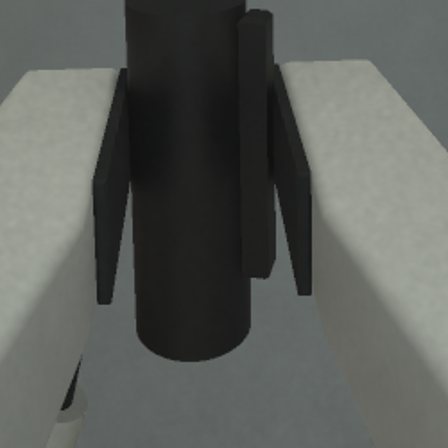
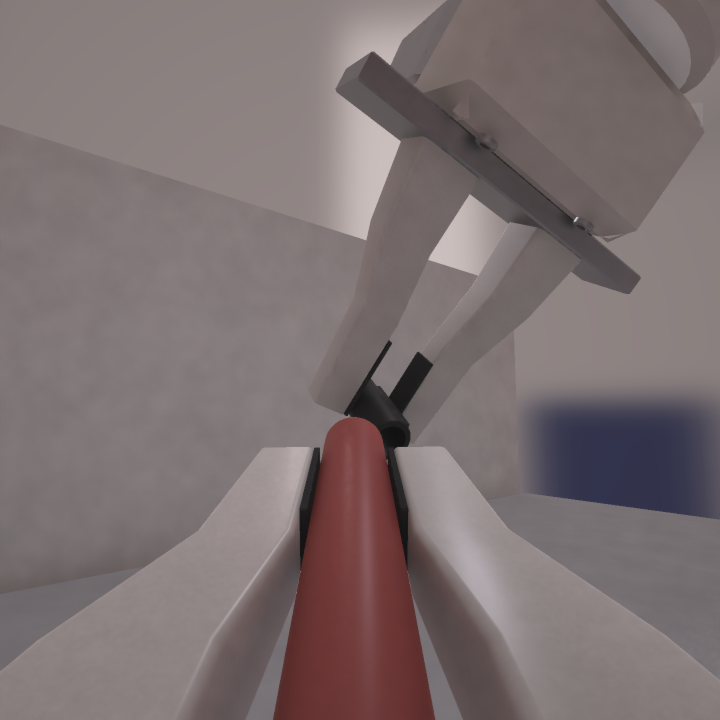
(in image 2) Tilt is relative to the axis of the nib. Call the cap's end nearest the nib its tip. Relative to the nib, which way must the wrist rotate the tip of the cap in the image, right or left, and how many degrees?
Left, 14.0 degrees

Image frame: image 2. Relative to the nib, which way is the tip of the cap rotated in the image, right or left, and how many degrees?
Right, 14.0 degrees

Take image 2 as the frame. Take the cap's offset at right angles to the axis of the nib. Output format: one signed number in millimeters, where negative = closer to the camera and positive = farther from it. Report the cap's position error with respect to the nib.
6.7

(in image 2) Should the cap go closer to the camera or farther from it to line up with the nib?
Closer

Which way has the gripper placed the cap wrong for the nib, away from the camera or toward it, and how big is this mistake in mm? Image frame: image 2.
Away from the camera, 6.7 mm.

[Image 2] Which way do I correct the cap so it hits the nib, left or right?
left

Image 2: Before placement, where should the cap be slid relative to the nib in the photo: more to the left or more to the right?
It should be slid more to the left.

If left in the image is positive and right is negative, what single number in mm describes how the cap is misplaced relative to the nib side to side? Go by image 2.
-8.0 mm

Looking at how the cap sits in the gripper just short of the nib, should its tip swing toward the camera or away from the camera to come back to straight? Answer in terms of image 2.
Its tip should swing 15.7° toward the camera.
